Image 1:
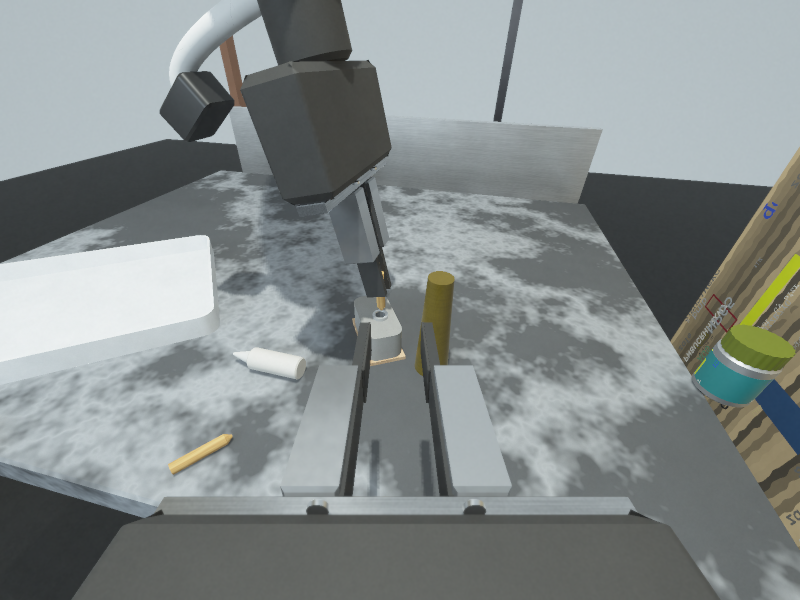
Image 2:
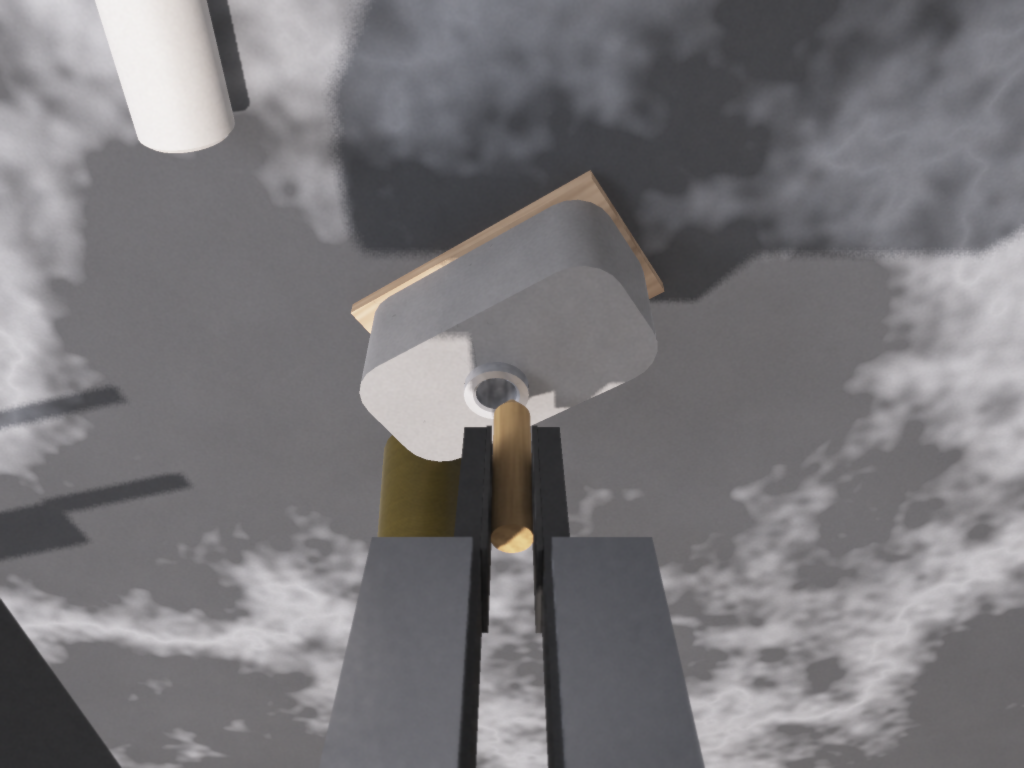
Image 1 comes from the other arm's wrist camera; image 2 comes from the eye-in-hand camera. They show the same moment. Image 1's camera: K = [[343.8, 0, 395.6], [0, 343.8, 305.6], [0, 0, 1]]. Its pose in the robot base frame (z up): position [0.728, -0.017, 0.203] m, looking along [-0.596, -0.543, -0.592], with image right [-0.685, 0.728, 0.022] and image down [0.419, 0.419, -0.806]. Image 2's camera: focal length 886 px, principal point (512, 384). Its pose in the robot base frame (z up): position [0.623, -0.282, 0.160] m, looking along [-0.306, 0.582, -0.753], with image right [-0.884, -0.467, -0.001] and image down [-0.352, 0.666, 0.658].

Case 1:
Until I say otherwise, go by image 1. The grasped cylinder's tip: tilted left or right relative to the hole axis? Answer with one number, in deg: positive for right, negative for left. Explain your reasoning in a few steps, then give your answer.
Tip at (381, 310)
10 mm back along its center line: (380, 300)
If it were straight, that would be at (381, 300)
The difference has a component of 0.6 px left
At about 1.24 px/mm, that's 0.6 / 1.24 = 0.5 mm
Its rear end leans asin(0.5 / 10) = 3° that way, so its tip points right
=> 3
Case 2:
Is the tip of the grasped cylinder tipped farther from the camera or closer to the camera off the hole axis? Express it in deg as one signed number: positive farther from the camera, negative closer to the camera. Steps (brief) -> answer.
If it were straight, the grasped cylinder would be seen about 53° from end-on
It's seen about 54° from end-on
Its rear end leans 54 - 53 = 1° farther from the camera, so its tip points closer to the camera
=> -1
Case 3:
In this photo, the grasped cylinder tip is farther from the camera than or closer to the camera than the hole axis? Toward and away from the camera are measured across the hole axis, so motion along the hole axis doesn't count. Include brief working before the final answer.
Image 1: tip at (381, 310), hole at (380, 314)
Image 2: tip at (512, 402), hole at (496, 395)
Let g be the gap along the axis, d the offset away from image 1's camera, and s the offset to the right in image 1
s ≈ 1.0 mm
In image 1 it looks 3.3 mm out along the axis: 0.79 g + 0.61 d = 3.3
In image 2 it looks 3.1 mm across the axis (right is positive): 0.94 d + 0.33 s = 3.1
Solving: g = 1.9 mm, d = 2.9 mm
=> Farther
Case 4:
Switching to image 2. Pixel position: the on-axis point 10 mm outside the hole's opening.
(495, 430)
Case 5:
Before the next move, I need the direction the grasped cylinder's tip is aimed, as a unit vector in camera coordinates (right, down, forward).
[0.00, -0.62, 0.78]
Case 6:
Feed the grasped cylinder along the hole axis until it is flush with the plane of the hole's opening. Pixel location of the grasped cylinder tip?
(512, 395)
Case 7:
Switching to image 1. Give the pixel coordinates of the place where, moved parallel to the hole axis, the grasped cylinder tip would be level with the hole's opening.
(381, 311)
